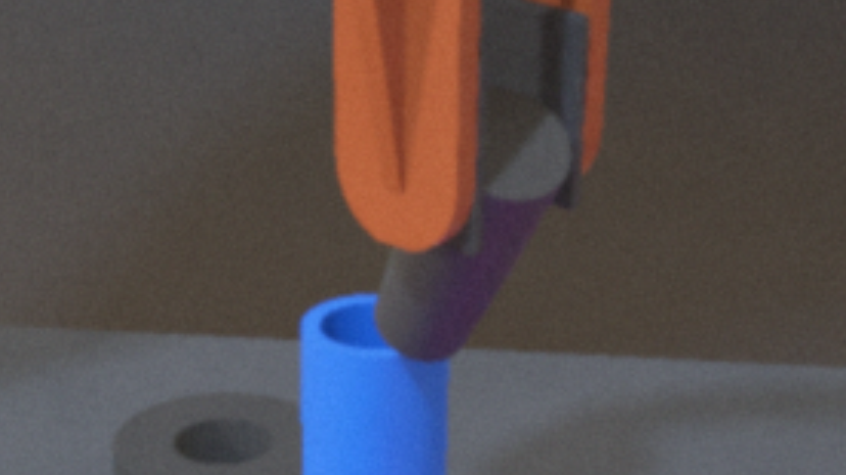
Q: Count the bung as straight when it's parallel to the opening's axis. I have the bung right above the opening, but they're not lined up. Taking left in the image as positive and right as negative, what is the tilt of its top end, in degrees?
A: -15°

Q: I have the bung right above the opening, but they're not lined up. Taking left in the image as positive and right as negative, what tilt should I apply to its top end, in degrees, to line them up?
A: 15°

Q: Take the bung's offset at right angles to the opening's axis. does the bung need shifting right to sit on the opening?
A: no

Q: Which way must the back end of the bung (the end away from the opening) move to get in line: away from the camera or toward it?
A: Away from the camera

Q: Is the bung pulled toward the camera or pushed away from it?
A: pulled

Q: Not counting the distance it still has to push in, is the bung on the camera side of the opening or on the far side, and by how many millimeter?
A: On the camera side, 13.8 mm.

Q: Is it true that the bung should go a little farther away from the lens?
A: Yes
